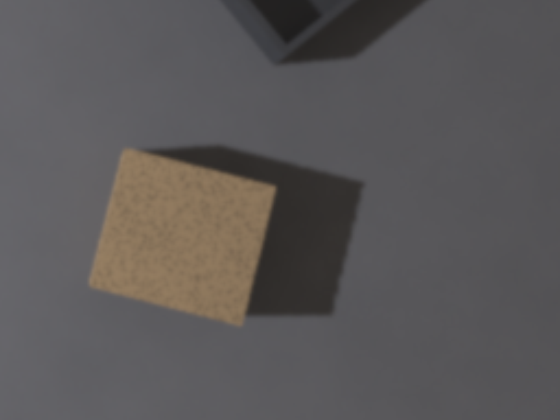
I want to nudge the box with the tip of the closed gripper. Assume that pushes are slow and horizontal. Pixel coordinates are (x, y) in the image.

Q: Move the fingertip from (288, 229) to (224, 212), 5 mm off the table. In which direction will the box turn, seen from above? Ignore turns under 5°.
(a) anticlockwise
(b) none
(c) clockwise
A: a
